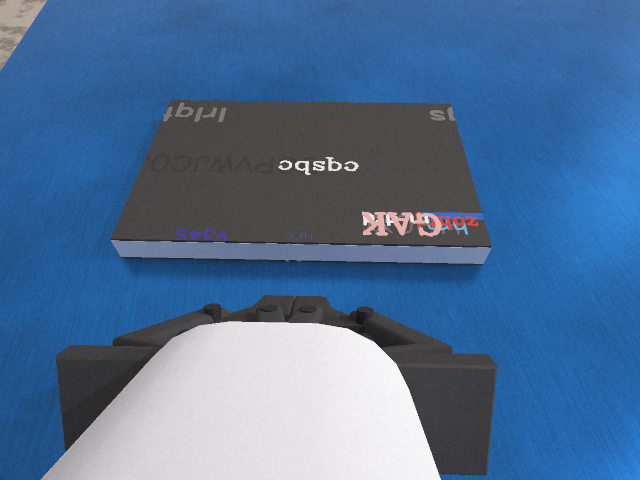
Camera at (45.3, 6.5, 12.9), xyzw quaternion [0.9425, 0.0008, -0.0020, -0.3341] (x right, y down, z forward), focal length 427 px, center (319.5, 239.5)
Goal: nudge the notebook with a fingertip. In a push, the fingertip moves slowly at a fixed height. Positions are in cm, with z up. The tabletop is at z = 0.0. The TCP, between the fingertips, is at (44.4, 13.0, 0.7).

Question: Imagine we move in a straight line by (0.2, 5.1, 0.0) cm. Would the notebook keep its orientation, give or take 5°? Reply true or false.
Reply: true

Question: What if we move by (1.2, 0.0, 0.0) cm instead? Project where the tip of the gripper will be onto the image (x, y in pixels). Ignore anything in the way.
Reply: (334, 322)

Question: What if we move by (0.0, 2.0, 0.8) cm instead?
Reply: (296, 256)
